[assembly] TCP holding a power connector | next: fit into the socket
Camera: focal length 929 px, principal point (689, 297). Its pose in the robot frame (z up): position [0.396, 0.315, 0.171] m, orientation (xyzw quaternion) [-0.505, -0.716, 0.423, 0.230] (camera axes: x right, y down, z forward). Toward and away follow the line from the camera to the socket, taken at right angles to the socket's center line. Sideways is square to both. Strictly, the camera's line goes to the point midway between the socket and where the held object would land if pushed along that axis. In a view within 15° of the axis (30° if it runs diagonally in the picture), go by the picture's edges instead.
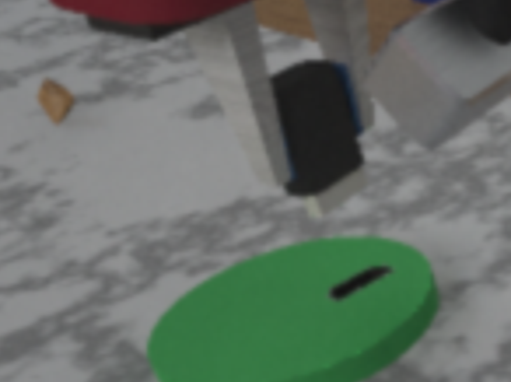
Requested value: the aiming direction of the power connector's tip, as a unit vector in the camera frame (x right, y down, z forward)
[0.11, 0.83, 0.55]
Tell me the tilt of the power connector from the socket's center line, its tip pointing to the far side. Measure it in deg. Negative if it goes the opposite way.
0.3
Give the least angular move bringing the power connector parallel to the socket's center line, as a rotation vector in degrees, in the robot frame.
[0, -1, 0]
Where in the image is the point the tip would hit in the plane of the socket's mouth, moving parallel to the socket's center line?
(362, 279)
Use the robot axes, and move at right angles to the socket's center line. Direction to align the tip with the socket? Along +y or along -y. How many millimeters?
0.5 mm -y
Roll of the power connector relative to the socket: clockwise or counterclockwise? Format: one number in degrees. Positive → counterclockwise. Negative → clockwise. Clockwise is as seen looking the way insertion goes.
15.0
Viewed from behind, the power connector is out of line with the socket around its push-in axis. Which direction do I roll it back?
Clockwise
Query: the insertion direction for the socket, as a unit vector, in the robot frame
[0.00, 0.00, -1.00]
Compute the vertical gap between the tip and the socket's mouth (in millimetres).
31.6
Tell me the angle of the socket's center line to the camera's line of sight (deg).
62.7
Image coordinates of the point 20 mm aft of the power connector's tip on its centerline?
(315, 145)
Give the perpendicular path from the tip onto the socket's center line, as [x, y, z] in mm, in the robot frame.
[1.3, -0.5, 0.0]
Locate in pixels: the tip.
(335, 200)
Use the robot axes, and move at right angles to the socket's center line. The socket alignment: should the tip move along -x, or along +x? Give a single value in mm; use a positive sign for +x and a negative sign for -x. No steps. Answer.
1.3
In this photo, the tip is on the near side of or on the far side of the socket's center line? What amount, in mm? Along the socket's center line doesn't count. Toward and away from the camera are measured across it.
Can't tell exactly from this view: somewhere between 9.0 mm to the near side and 3.0 mm to the far side. I'd look again from closer, or from another side.
